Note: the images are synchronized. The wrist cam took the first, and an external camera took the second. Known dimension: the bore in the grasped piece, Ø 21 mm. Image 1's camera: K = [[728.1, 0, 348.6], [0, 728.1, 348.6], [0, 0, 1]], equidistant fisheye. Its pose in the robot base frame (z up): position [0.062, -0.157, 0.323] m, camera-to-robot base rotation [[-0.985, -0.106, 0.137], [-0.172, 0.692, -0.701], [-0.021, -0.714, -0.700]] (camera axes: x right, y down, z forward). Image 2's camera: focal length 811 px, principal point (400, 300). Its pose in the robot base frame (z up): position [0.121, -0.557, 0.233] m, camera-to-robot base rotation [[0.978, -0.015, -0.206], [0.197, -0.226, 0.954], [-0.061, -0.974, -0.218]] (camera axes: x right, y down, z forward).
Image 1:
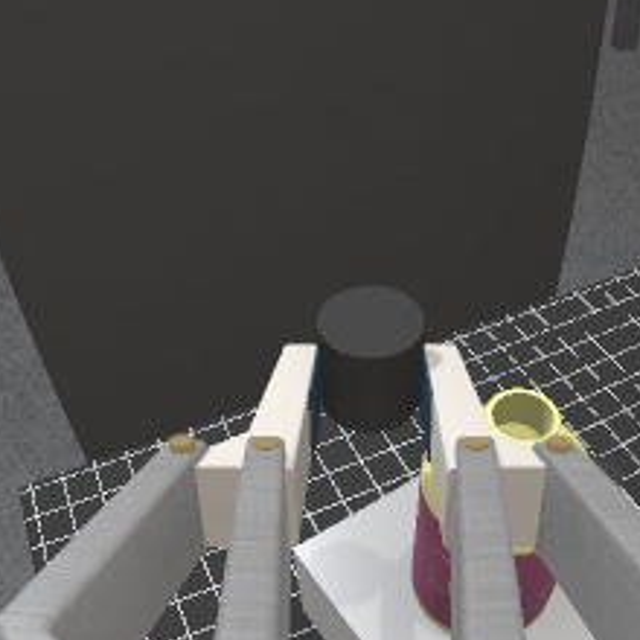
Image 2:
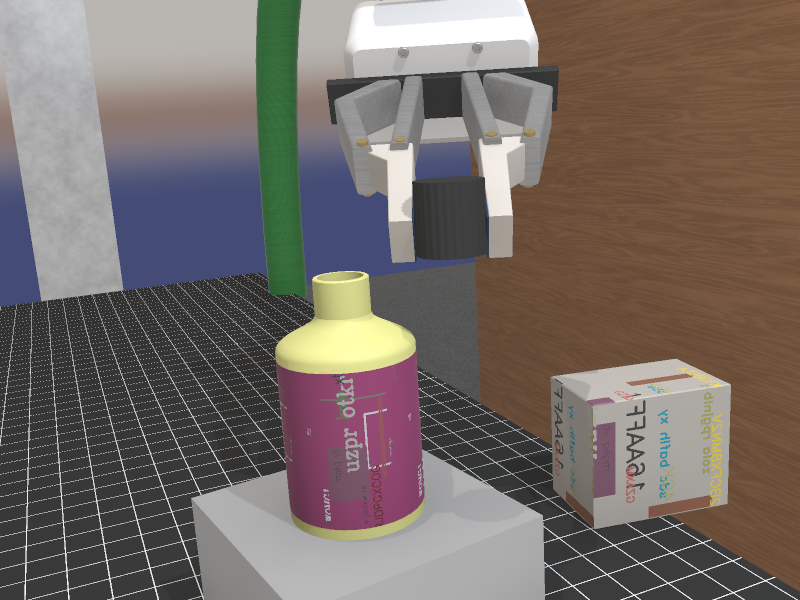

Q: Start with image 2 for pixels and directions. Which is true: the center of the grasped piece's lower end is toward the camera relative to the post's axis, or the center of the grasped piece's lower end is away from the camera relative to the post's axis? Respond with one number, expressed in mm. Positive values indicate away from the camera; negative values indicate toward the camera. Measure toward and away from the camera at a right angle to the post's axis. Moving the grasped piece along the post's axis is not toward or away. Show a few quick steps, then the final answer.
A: Image 2: leading end at (451, 253), post at (340, 276)
Image 1: leading end at (370, 395), post at (523, 416)
Let g be the gap along the axis, d the offset away from image 2's camera, and s the offset to the right in image 2
s ≈ 39.9 mm
In image 2 it looks 5.0 mm out along the axis: 0.98 g + 0.18 d - 0.01 s = 5.0
In image 1 it looks -4.0 mm out along the axis: 0.67 g - 0.69 d - 0.28 s = -4.0
Solving: g = 6.3 mm, d = -4.3 mm
Answer: -4.3
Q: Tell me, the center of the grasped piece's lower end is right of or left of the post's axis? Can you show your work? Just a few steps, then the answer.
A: Leading end at (451, 253), post at (340, 276)
Gap along the axis ≈ 6.4 mm
Pushed straight on, it lands at (452, 271)
Its miss has a component of 112.6 px right
Scale that way ≈ 2.82 px/mm
Offset = 112.6 / 2.82 = 39.9 mm
Answer: Right
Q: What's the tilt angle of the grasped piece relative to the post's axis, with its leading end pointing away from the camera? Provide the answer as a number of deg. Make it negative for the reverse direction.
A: 0
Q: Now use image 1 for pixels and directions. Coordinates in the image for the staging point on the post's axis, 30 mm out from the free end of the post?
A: (542, 332)
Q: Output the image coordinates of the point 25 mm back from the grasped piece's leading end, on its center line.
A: (370, 322)
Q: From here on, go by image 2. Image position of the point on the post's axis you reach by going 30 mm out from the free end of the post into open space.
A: (333, 192)
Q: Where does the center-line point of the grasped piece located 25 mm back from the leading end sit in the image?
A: (448, 181)
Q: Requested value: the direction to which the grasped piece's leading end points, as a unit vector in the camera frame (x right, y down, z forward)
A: [0.06, 0.97, 0.22]
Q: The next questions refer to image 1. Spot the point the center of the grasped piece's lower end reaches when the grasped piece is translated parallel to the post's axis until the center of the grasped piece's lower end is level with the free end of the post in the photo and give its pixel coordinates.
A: (370, 412)
